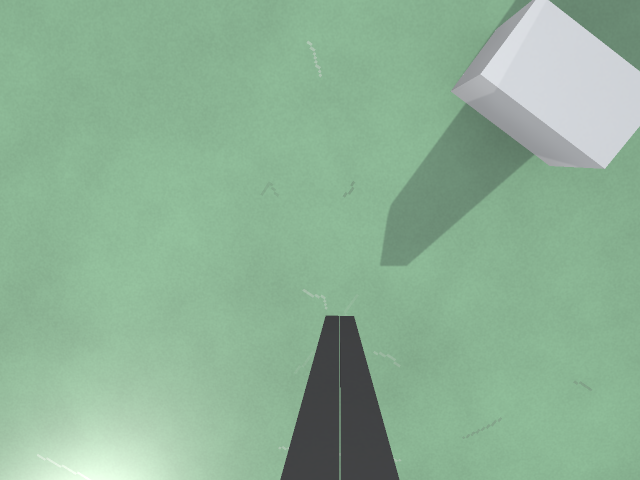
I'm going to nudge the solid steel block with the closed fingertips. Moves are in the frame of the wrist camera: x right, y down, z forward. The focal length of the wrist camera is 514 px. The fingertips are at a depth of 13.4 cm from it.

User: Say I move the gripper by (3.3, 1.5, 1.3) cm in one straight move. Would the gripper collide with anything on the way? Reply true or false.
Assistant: false

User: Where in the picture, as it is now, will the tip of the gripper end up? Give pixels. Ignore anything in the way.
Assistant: (453, 379)

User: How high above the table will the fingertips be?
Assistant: 0.8 cm

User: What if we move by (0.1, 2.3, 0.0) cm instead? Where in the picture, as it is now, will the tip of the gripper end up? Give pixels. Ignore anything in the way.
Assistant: (343, 423)

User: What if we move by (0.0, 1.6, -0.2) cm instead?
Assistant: (340, 399)
